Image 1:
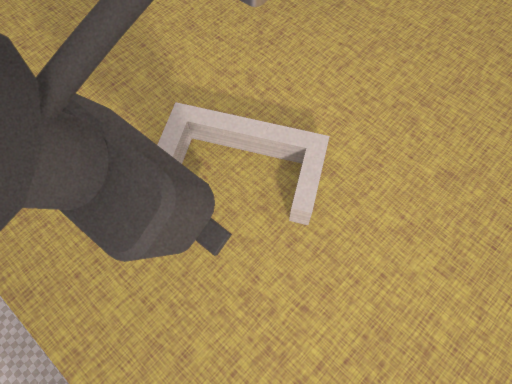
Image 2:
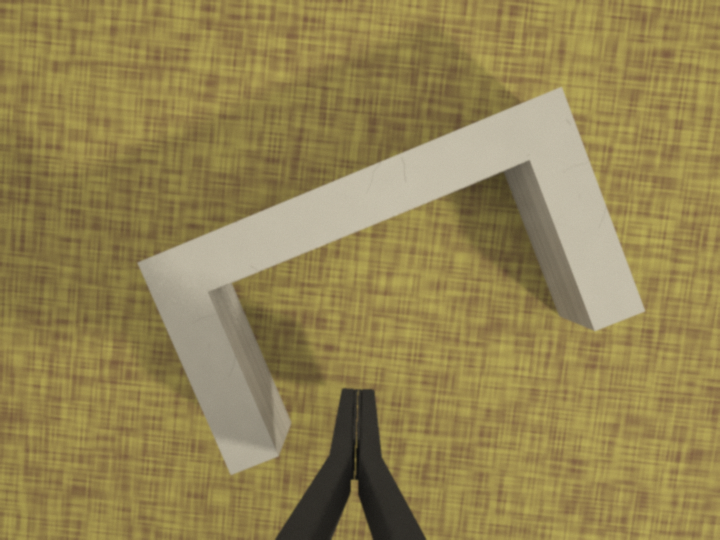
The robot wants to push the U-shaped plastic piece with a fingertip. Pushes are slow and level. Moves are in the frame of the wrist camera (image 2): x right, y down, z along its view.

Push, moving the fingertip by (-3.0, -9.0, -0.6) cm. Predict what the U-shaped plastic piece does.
It slides, and turns clockwise by about 30° (seen from above).
